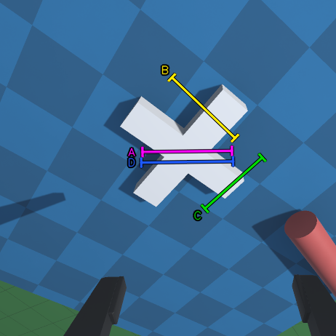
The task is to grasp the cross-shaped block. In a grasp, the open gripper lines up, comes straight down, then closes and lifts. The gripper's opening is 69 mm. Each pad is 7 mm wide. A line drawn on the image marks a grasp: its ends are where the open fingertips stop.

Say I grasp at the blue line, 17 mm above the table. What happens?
The fingers miss it, and close on air.
